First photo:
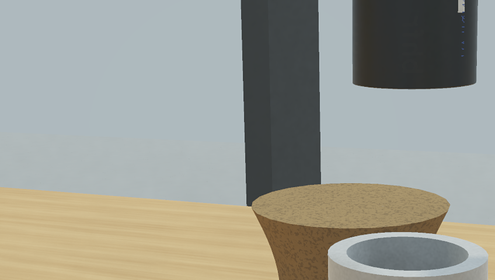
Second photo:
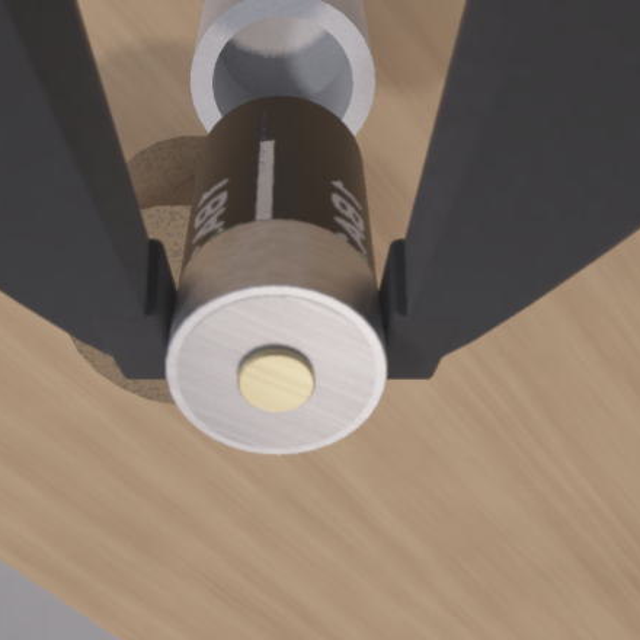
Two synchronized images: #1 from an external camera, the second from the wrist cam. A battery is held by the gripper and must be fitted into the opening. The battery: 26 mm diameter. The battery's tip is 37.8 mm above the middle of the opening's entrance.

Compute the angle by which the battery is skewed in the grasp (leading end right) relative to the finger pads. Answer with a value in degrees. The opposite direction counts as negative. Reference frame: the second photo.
0
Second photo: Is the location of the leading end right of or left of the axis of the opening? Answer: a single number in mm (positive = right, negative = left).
0
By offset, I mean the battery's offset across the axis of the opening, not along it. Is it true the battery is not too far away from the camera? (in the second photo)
Yes
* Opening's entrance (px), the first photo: [406, 252]
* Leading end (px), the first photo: [413, 83]
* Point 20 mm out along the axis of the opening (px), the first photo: [406, 164]
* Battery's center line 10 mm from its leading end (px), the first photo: [413, 36]
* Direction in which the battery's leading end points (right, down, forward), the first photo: [0.02, 0.99, 0.16]
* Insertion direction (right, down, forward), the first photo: [0.03, 0.99, 0.16]
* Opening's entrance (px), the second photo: [282, 86]
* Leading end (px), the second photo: [280, 172]
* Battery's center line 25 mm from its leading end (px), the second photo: [278, 259]
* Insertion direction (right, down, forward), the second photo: [0.00, -0.63, 0.78]
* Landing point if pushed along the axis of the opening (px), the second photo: [281, 75]
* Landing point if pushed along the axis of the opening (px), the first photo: [413, 254]
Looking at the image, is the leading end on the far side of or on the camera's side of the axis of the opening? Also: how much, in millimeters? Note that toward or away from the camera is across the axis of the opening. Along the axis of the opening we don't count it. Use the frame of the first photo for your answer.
1 mm to the camera's side
